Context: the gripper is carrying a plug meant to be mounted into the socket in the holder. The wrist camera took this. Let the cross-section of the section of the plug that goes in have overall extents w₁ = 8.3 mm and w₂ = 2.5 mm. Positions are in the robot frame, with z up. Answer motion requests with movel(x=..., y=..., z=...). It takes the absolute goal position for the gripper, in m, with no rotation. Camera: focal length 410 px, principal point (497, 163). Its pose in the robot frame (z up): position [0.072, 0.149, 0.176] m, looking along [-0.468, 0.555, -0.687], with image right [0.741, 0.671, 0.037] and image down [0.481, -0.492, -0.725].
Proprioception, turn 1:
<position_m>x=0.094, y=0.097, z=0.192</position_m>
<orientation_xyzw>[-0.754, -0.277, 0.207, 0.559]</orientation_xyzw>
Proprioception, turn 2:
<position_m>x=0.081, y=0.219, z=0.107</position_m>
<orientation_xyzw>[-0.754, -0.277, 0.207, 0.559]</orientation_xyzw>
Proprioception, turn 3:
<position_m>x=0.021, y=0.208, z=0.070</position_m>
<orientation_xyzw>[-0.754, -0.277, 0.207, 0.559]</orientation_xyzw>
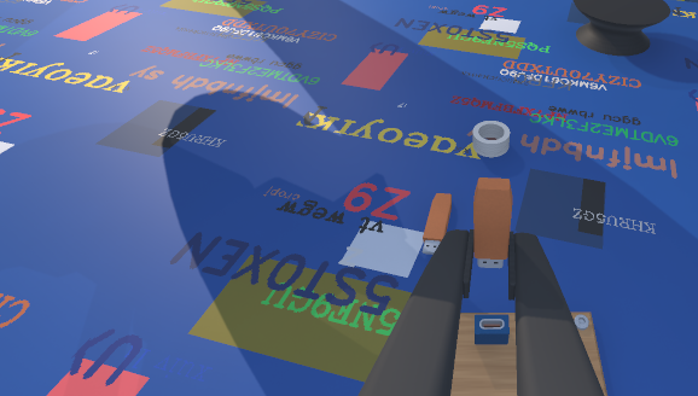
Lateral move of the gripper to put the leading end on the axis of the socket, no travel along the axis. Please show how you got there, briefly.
Now at x=0.021, y=0.208, z=0.070
Move by x=0.001, y=0.001, z=0.000
x: 0.021 + 0.001 = 0.022
y: 0.208 + 0.001 = 0.209
z: 0.070 + 0.000 = 0.070
=> movel(x=0.022, y=0.209, z=0.070)
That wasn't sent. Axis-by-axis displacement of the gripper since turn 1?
x=-0.073, y=0.111, z=-0.122
